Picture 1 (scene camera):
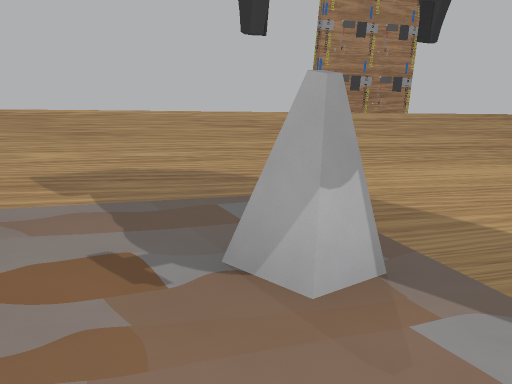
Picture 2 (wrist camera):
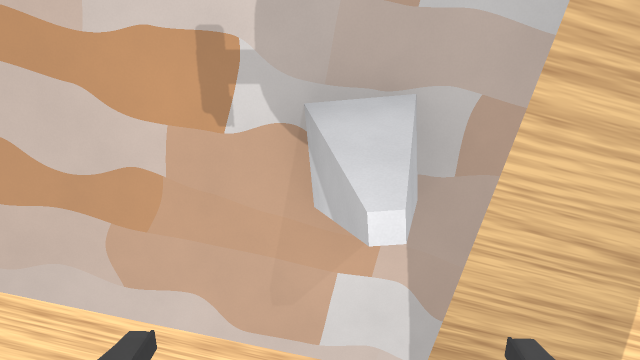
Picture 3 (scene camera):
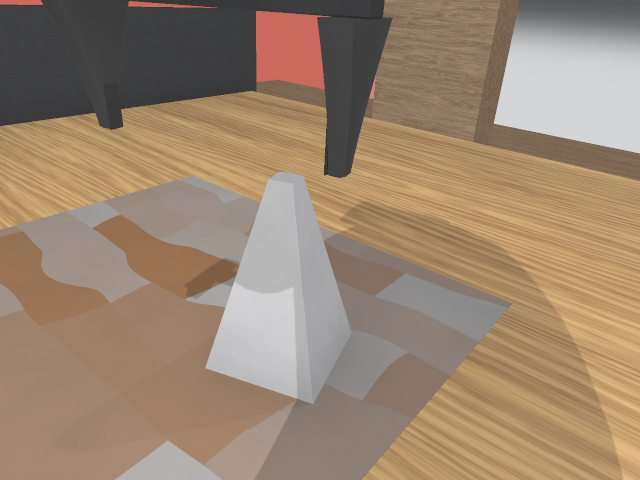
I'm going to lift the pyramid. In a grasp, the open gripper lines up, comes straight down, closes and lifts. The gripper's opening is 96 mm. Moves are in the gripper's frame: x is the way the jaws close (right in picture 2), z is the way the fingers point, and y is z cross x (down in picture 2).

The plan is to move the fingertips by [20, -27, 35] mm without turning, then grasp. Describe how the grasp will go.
It's held firmly, and lifts cleanly.

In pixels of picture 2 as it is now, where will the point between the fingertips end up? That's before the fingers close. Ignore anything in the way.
[389, 205]

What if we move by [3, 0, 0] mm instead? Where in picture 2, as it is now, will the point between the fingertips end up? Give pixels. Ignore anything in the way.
[340, 342]
